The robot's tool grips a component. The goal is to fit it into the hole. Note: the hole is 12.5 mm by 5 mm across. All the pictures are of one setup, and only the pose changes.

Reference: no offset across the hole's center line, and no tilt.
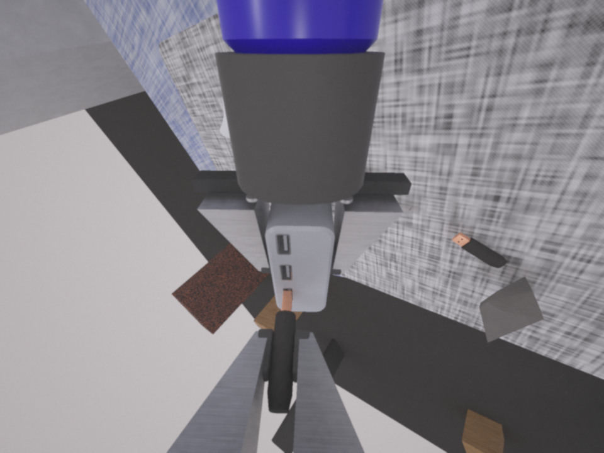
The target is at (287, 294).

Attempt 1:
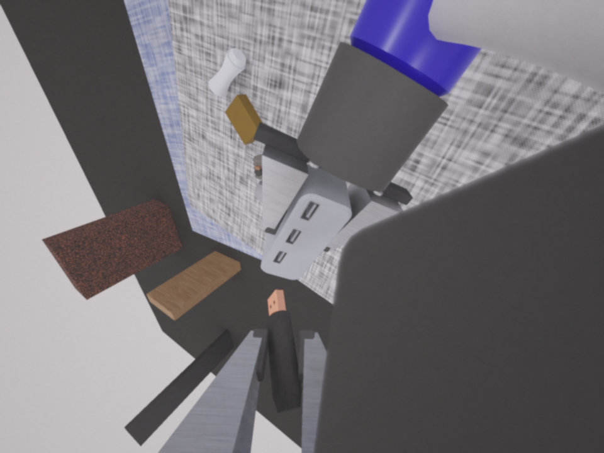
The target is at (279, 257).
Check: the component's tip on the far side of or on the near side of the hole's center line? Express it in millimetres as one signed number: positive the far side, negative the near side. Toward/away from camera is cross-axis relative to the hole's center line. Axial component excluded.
0.0
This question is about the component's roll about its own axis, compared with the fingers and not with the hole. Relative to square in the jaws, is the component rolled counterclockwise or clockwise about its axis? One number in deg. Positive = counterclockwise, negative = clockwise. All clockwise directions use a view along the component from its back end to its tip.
-27
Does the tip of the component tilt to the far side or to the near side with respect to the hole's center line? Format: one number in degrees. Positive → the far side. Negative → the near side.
-3
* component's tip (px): (275, 294)
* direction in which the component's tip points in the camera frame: [-0.18, -0.75, 0.63]

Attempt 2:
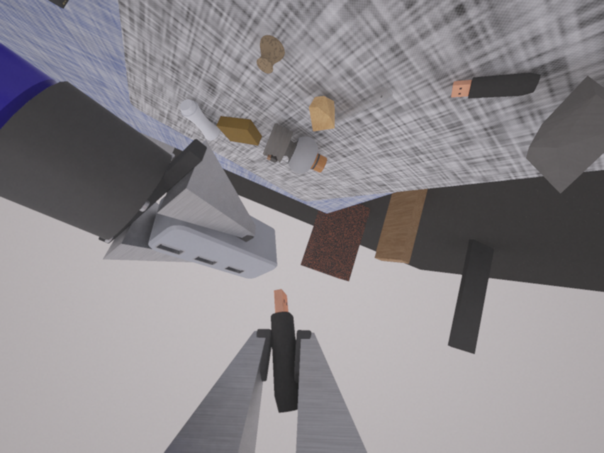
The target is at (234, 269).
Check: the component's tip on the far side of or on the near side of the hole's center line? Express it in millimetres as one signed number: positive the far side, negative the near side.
-22.3
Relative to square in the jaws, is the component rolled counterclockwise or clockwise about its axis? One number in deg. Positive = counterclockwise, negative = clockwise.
+10
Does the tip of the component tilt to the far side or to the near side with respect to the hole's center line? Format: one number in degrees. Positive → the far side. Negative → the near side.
0
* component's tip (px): (280, 292)
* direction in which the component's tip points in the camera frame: [-0.12, -0.83, 0.55]

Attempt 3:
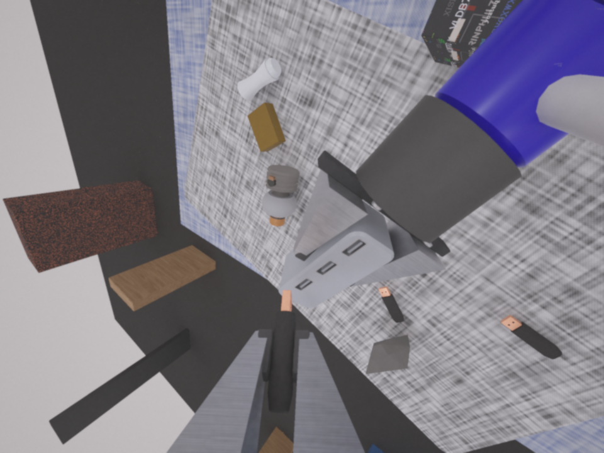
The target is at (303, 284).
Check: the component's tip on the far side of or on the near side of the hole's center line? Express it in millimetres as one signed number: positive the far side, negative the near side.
-4.6
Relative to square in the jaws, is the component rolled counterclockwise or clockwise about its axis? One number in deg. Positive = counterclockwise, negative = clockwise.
0
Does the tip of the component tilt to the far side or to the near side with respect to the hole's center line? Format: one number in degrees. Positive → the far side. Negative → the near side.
-6
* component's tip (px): (287, 294)
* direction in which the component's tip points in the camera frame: [0.03, -0.74, 0.67]

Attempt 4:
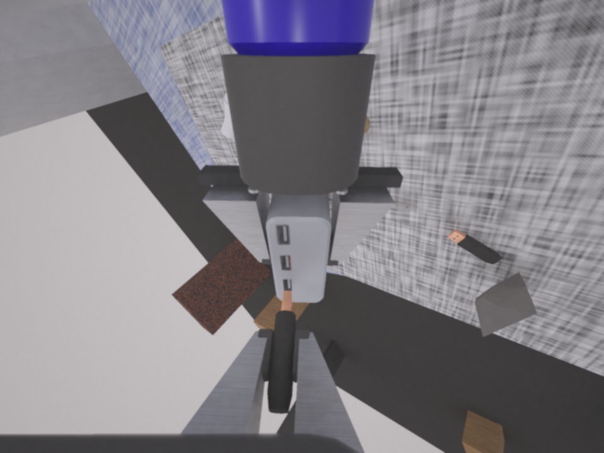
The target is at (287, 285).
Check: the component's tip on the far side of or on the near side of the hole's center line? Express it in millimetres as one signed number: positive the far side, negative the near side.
-1.5
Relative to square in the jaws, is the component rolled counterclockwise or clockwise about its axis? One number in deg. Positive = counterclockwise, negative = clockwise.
0
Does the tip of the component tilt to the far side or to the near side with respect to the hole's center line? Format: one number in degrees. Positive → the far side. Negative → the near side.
0
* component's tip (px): (287, 296)
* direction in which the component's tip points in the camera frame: [0.03, -0.70, 0.71]

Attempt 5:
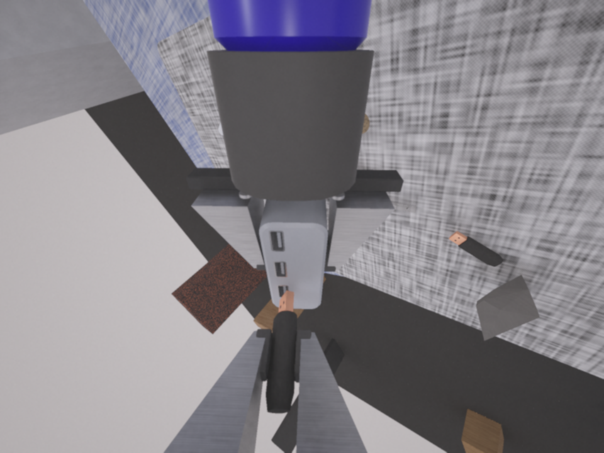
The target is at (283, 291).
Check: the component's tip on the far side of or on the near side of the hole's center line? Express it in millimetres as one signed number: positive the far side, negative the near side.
0.0
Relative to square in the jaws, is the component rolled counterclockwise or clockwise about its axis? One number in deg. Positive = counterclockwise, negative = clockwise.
-22
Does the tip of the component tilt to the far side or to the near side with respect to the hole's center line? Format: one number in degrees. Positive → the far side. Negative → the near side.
0
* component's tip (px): (286, 295)
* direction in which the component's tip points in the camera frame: [0.02, -0.71, 0.71]

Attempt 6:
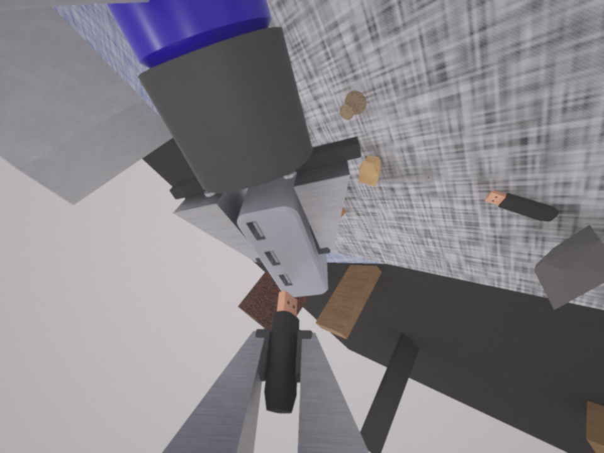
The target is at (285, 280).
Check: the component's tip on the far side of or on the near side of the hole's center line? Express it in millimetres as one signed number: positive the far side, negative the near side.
+0.2
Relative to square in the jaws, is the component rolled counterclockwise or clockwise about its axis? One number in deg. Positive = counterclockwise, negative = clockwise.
+31
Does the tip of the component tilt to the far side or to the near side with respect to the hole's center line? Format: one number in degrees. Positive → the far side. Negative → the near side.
0
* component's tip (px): (288, 296)
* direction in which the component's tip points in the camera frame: [0.03, -0.71, 0.71]

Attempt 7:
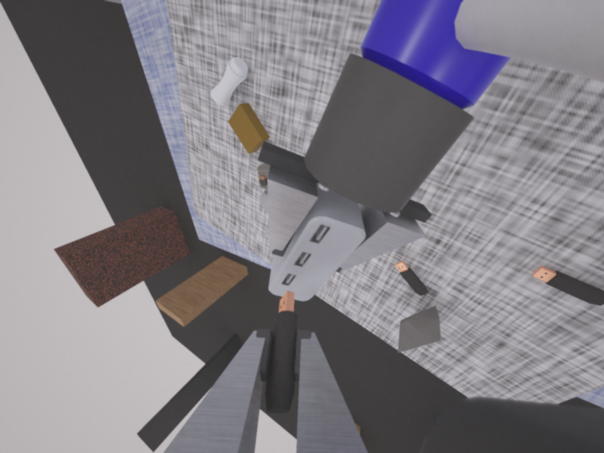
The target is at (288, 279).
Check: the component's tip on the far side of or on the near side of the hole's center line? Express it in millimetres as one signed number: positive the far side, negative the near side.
0.0
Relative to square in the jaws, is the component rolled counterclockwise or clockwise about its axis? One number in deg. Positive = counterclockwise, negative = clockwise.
-23
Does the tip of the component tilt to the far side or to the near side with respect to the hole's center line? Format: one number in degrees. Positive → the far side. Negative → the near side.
+1
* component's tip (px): (287, 296)
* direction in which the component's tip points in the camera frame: [0.03, -0.70, 0.72]
